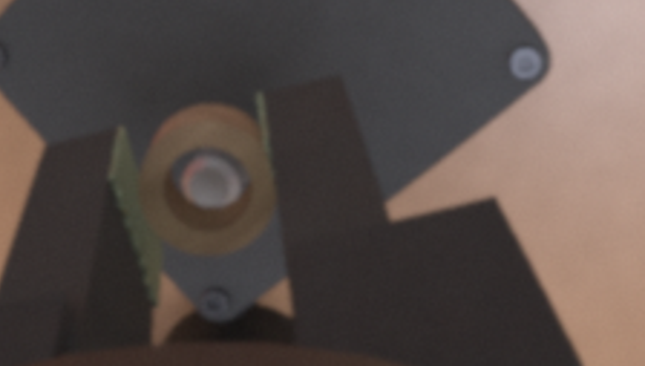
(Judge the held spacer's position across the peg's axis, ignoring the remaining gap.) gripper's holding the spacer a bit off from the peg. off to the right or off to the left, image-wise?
to the right
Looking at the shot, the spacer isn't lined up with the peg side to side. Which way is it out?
Right
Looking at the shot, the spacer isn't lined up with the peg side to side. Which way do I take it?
Left
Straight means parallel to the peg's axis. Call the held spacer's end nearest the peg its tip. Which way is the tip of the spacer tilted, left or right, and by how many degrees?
Left, 10 degrees
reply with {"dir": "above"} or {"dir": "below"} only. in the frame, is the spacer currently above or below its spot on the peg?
{"dir": "above"}
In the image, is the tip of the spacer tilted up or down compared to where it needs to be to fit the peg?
down
